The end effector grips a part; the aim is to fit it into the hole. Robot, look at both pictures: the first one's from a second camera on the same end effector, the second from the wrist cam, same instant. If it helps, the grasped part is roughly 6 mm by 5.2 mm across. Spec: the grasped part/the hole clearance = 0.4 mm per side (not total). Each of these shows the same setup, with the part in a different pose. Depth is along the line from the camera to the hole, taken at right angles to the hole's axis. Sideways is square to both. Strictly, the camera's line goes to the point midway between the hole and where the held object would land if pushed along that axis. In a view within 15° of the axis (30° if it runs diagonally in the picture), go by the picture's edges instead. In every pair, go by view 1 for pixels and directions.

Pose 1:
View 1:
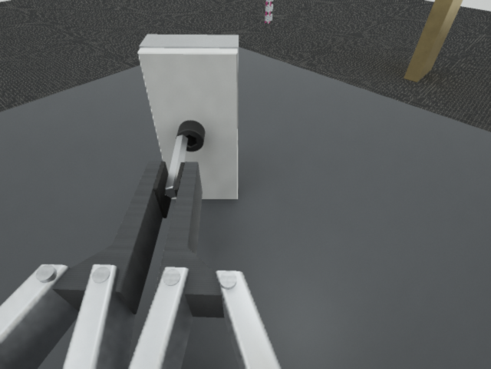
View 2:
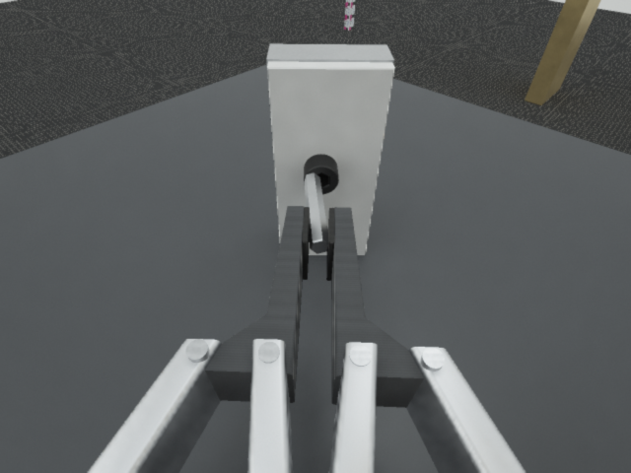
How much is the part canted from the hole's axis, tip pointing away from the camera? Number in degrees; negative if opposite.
5
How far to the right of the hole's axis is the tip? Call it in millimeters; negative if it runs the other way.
-4
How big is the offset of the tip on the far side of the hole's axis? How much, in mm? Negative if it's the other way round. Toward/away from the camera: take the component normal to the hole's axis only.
0
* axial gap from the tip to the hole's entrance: 0 mm

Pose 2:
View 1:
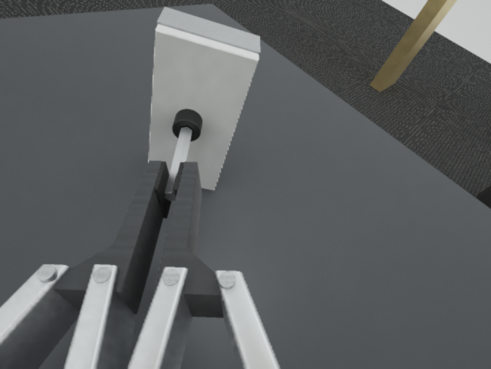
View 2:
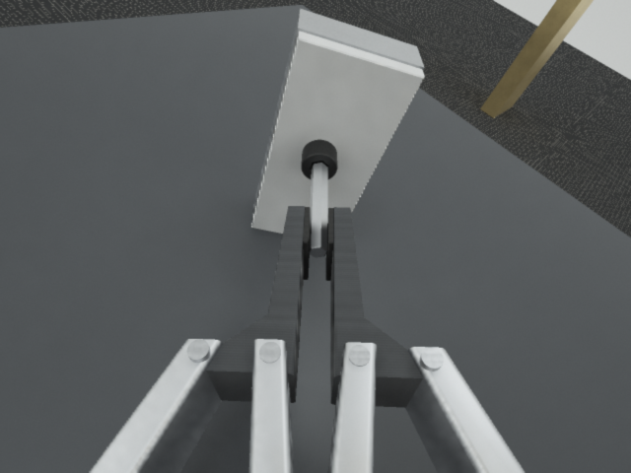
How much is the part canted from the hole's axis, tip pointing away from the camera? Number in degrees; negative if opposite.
0
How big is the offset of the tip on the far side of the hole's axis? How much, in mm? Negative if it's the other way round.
0
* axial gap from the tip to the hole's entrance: 0 mm

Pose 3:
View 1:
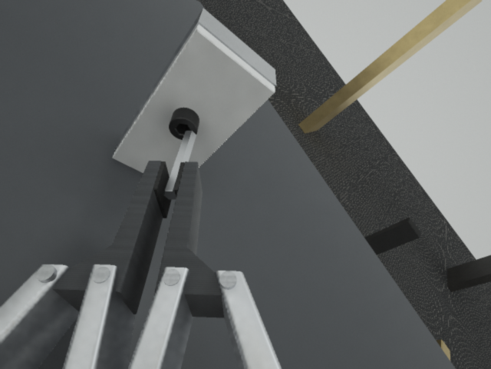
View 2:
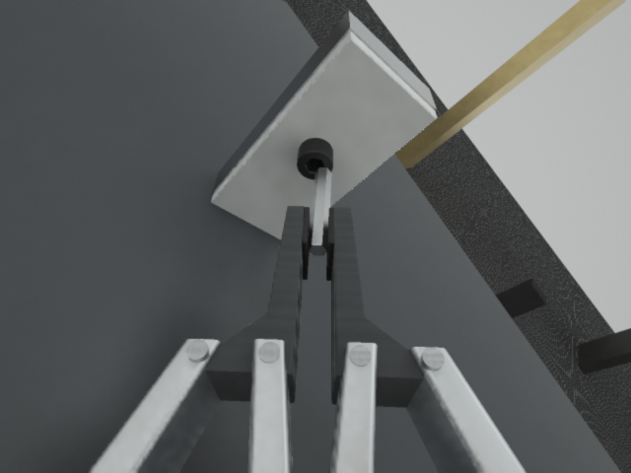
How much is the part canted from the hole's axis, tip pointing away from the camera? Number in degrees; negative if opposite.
2
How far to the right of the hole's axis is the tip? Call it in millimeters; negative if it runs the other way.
4
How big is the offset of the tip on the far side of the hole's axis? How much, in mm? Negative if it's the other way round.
1
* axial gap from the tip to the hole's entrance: 0 mm

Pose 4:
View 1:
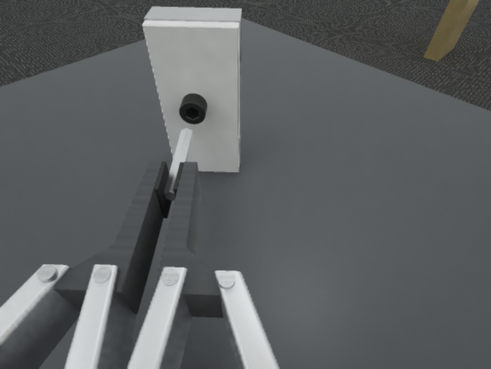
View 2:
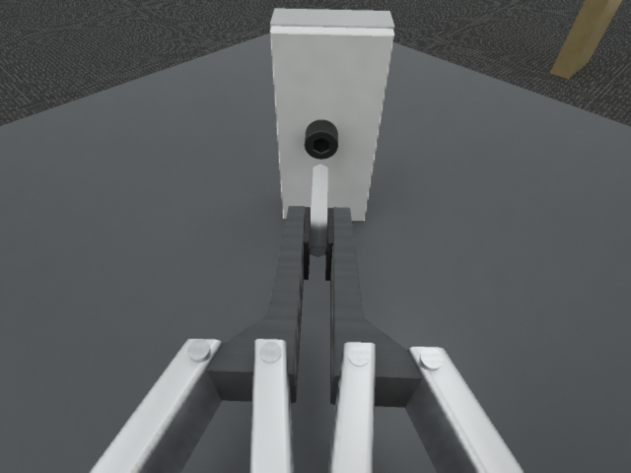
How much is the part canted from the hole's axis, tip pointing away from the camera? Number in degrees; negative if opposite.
0
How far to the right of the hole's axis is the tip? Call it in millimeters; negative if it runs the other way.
0
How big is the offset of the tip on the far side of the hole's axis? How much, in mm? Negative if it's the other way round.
0
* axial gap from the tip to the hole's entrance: 15 mm

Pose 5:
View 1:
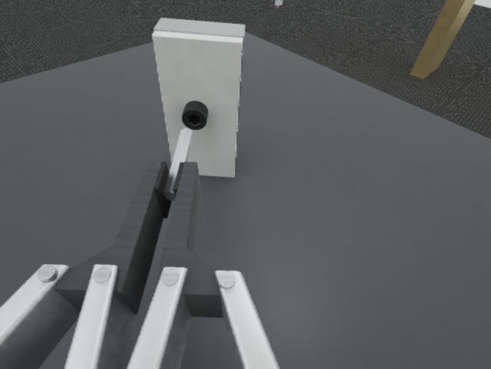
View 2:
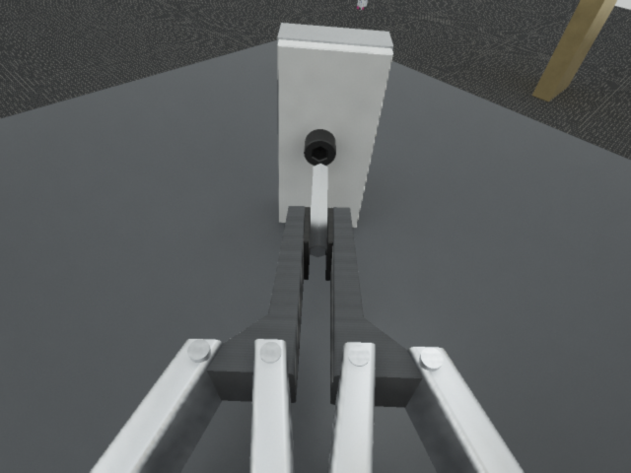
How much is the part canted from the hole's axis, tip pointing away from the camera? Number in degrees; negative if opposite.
-2
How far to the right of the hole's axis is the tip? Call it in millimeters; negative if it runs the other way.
-2
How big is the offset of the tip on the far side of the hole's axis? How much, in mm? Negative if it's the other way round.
-6
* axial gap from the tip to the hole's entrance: 19 mm

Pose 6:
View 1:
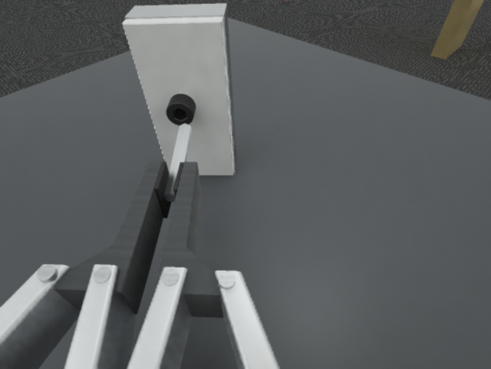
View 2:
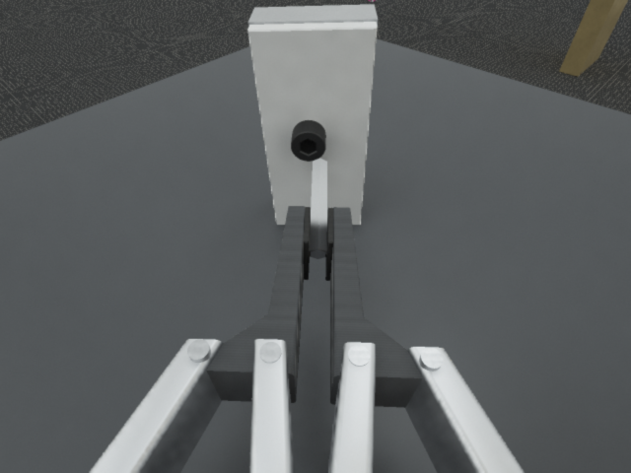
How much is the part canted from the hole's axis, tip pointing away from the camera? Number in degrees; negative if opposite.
-7
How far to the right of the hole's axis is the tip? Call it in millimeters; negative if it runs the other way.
4
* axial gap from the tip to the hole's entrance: 10 mm
